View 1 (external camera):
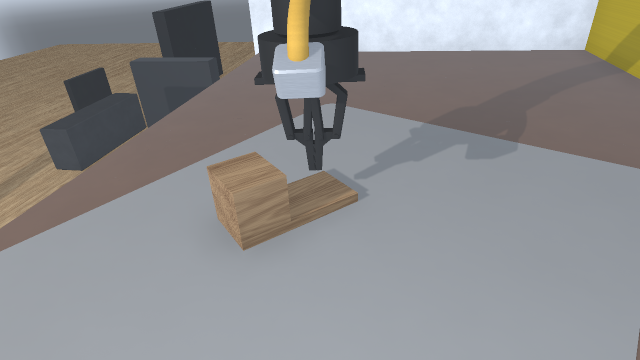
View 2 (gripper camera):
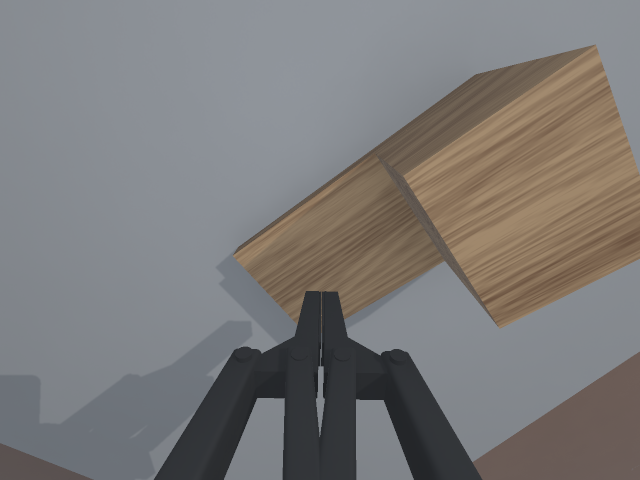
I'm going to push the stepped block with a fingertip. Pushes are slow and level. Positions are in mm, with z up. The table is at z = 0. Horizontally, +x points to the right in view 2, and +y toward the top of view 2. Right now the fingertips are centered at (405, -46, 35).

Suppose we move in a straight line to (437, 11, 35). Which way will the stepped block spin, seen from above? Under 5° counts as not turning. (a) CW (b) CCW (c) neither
a

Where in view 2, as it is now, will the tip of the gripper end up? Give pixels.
(423, 152)

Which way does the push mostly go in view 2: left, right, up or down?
up

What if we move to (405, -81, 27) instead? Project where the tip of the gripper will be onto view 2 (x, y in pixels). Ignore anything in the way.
(321, 357)
